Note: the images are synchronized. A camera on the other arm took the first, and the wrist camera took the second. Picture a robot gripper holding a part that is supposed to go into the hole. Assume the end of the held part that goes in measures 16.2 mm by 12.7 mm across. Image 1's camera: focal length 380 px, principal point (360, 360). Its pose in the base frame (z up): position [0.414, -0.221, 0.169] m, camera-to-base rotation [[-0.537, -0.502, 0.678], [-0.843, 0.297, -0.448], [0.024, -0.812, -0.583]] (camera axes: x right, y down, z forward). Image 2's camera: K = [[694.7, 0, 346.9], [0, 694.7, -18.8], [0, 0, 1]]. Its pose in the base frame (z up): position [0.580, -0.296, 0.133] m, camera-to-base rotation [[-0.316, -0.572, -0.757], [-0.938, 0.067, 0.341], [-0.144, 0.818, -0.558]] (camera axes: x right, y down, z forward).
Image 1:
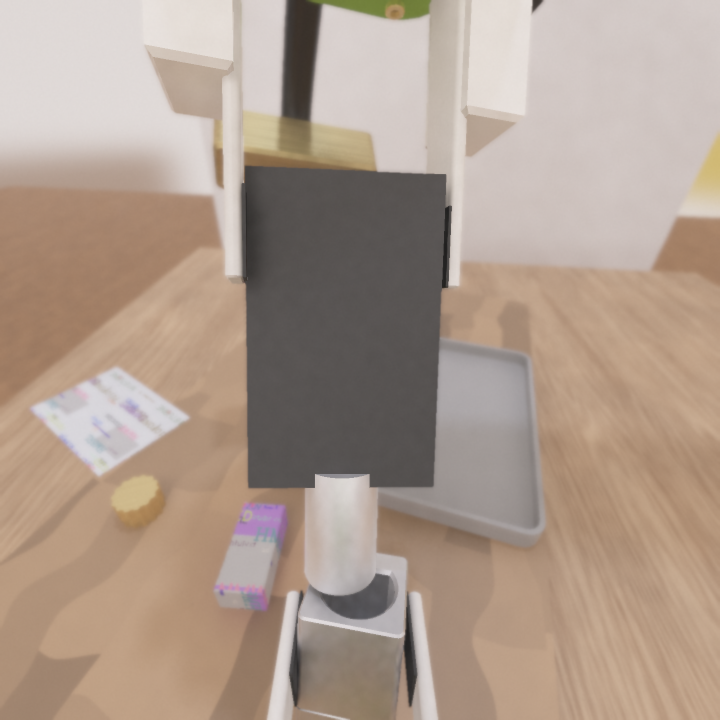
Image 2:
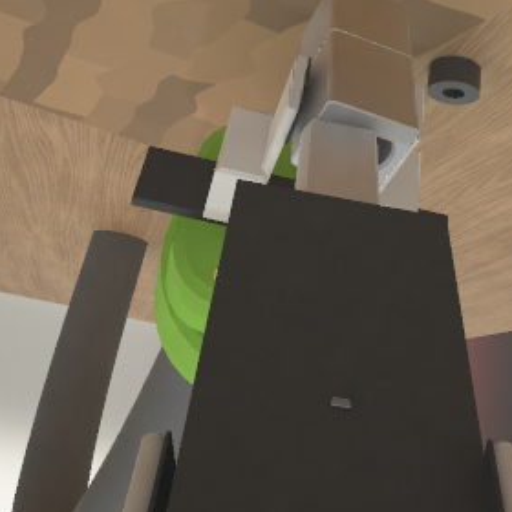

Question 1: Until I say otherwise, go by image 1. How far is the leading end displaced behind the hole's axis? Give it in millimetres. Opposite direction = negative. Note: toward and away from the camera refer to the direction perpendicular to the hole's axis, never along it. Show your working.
Image 1: leading end at (340, 571), hole at (358, 583)
Image 2: leading end at (338, 140), hole at (354, 148)
Let g be the gap along the axis, d the offset away from image 1's camera, and s the offset to the right in image 1
s ≈ -4.2 mm
In image 1 it looks 2.2 mm out along the axis: 0.72 g + 0.69 d + 0.02 s = 2.2
In image 2 it looks -1.6 mm out along the axis: 0.74 g - 0.64 d + 0.21 s = -1.6
Solving: g = 1.0 mm, d = 2.3 mm
So: 2.3
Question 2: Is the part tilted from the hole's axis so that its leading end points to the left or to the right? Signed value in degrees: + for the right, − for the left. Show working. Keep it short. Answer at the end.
Leading end at (340, 571)
50 mm back along its center line: (343, 352)
If it were straight, that would be at (352, 358)
The difference has a component of 9.9 px to the left
At about 4.84 px/mm, that's 9.9 / 4.84 = 2.0 mm
Its rear end leans asin(2.0 / 50) = 2° that way, so its leading end points to the right
So: 2
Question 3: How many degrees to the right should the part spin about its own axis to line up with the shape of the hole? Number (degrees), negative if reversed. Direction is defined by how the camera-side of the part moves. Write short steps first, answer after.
Across its leading end, its midline runs from (306, 571) to (373, 570)
Matched to the hole, that would run from (307, 567) to (373, 575)
So it's rolled about 12° to the right
So: -12
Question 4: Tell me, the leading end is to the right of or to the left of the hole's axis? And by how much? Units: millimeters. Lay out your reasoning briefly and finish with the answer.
Leading end at (340, 571), hole at (358, 583)
Gap along the axis ≈ 0.9 mm
Pushed straight in, it lands at (340, 574)
Its miss has a component of 18.5 px to the left
Scale that way ≈ 4.43 px/mm
Offset = 18.5 / 4.43 = 4.2 mm
So: 4.2 mm left
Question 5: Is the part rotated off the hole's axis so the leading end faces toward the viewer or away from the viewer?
Toward
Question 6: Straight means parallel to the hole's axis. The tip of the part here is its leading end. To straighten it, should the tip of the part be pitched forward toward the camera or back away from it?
The tip should be pitched back away from the camera.
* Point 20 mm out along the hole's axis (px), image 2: (354, 228)
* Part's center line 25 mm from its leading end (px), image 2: (335, 232)
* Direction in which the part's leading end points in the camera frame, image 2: [0.01, -0.45, 0.89]
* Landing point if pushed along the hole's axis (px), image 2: (338, 137)
